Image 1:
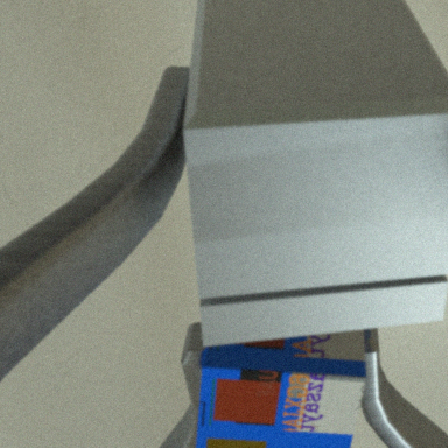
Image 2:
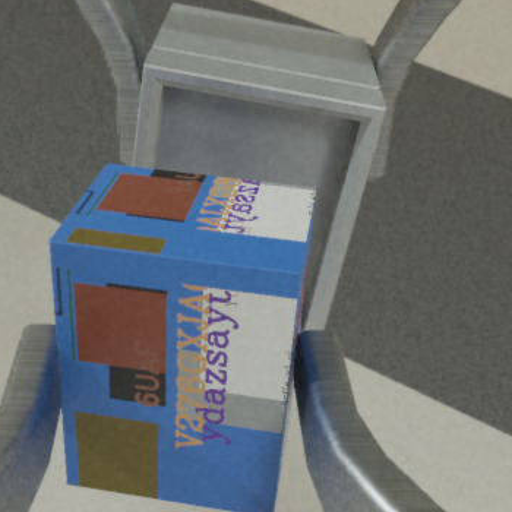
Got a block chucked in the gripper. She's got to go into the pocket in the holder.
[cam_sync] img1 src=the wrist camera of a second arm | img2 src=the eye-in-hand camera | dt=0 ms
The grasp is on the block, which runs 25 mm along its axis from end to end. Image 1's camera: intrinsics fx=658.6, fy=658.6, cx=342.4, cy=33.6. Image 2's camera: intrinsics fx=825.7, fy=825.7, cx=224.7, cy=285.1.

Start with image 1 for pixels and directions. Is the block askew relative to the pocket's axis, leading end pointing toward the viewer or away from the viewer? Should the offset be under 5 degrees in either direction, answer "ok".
ok
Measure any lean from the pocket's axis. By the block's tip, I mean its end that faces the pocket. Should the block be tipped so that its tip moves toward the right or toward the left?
Its tip should move toward the left.
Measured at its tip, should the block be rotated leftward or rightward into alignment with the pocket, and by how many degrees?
Leftward, 7°
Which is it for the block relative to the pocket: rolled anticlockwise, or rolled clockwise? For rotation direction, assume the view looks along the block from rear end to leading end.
Anticlockwise
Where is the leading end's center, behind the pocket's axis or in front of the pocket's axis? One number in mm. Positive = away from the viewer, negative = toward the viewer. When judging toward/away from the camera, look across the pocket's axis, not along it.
3.2
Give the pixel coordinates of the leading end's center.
(289, 286)
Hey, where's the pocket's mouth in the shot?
(310, 228)
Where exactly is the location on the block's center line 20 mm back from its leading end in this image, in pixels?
(280, 351)
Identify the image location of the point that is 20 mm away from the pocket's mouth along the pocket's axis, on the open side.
(309, 301)
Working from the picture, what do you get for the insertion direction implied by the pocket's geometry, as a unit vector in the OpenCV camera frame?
[0.03, -0.90, -0.44]
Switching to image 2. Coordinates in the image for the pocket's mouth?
(238, 223)
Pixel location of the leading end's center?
(205, 294)
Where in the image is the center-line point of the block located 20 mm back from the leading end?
(177, 370)
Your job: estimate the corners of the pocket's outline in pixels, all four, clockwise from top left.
(161, 88), (361, 124), (304, 337), (132, 308)
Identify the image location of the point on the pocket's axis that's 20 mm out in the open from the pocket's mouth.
(233, 283)
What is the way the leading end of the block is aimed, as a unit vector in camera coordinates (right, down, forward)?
[0.17, -0.51, 0.84]
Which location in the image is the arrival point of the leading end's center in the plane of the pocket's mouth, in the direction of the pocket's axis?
(214, 237)
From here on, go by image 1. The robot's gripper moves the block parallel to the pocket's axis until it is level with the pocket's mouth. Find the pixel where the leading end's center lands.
(289, 217)
